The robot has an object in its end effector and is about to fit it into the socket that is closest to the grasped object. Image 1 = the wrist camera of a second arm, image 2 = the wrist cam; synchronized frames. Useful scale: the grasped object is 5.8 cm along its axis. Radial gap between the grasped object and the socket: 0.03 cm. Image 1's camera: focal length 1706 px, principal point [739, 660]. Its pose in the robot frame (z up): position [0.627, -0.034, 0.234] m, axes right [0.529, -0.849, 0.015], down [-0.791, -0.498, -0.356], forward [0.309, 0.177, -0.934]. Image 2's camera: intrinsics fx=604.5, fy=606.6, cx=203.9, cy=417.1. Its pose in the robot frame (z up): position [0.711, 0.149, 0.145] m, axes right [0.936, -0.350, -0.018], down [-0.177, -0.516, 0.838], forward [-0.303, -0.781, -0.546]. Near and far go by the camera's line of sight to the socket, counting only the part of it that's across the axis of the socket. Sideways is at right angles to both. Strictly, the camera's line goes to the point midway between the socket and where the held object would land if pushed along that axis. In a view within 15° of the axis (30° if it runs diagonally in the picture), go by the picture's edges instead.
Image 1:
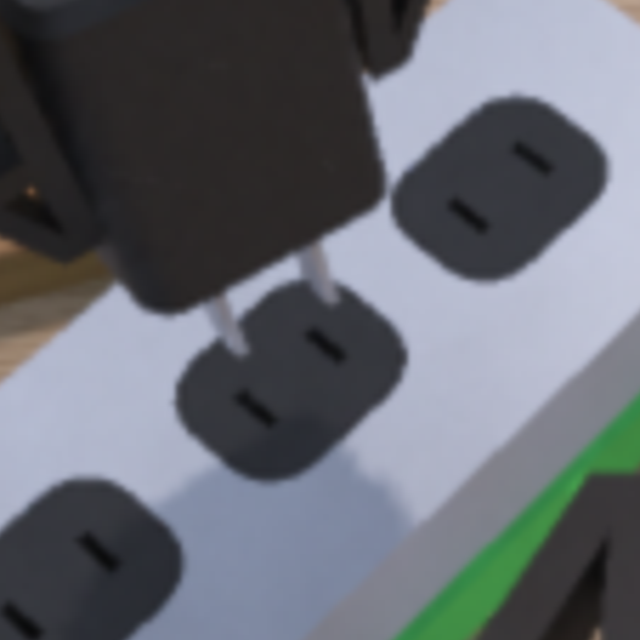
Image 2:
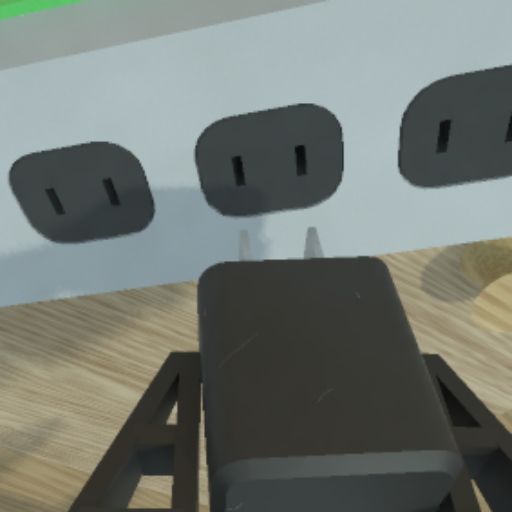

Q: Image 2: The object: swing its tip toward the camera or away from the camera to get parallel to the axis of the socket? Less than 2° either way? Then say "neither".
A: Toward
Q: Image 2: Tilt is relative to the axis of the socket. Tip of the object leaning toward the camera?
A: No
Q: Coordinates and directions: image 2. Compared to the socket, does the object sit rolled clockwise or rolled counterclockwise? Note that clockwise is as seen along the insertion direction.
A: Clockwise
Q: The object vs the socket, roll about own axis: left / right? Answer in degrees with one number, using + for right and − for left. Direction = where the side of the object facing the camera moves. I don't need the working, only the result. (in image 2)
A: 11
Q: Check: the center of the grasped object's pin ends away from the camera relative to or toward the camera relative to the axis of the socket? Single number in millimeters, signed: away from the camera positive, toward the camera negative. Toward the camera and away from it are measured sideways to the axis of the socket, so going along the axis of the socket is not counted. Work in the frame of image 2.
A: 3.4
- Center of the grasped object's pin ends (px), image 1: [275, 314]
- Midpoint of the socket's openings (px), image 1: [291, 376]
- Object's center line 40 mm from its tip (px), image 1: [184, 57]
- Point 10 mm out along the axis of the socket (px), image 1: [273, 336]
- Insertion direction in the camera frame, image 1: [-0.01, 0.36, 0.93]
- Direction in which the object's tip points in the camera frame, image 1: [-0.01, 0.47, 0.88]
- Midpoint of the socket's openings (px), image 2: [269, 166]
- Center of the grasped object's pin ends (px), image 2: [276, 241]
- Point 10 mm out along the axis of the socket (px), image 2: [271, 197]
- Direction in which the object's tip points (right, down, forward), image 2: [-0.05, -0.78, 0.63]
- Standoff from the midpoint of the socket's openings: 18.7 mm
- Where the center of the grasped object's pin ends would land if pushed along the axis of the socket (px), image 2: [271, 180]
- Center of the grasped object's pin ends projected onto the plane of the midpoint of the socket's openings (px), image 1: [309, 391]
